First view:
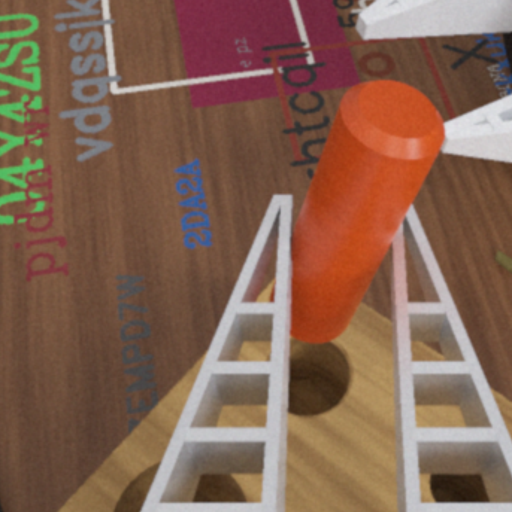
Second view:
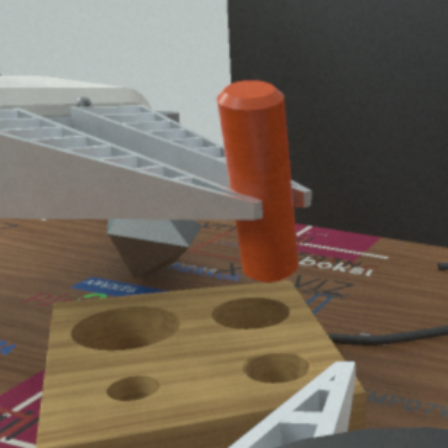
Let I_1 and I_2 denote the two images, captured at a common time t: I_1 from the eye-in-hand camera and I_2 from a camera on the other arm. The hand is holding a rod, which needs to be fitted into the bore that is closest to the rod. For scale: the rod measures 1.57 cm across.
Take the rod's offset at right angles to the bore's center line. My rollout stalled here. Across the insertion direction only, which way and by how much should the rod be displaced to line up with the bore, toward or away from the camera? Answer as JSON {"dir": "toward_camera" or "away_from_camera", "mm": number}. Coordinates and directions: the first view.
{"dir": "away_from_camera", "mm": 1.4}

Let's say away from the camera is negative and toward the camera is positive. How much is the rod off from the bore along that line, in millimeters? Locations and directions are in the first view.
+1.4 mm

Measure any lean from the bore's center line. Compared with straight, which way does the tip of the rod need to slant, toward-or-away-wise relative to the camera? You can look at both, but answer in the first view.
Away from the camera

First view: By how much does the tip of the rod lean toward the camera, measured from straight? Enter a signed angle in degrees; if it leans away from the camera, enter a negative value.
5.9°

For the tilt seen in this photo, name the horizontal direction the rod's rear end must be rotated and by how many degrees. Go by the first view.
Left, 12.8°

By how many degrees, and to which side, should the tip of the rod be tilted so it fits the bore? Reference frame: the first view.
12.8° to the right

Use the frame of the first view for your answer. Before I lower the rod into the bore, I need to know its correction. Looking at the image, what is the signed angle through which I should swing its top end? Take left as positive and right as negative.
12.8°
